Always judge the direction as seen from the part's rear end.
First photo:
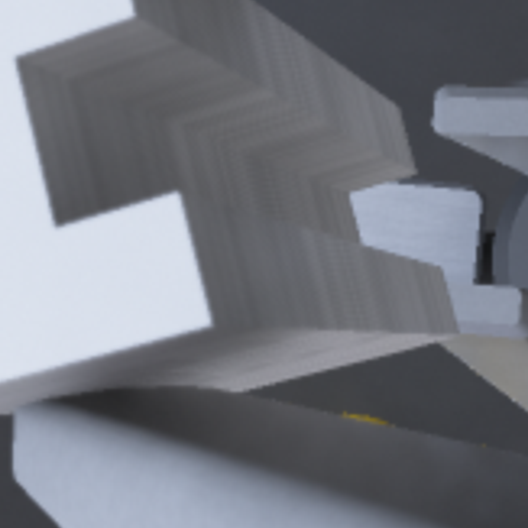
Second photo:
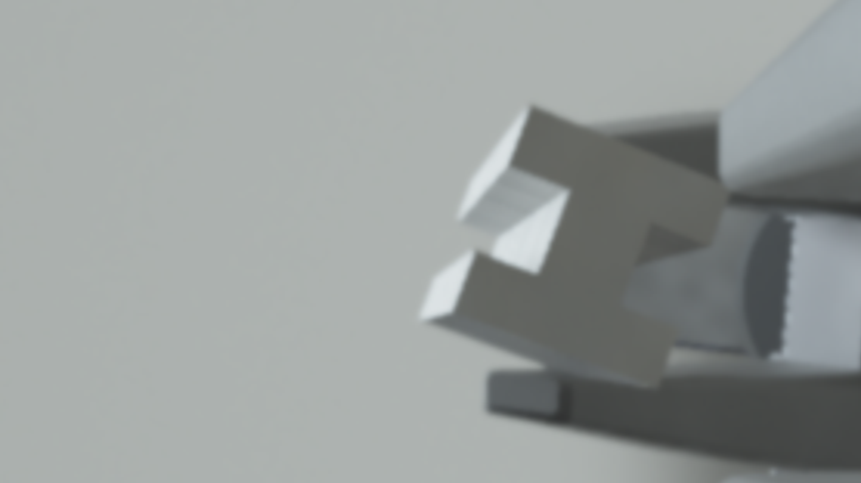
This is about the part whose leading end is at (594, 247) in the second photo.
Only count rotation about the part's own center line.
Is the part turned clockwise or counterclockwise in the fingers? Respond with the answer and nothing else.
counterclockwise
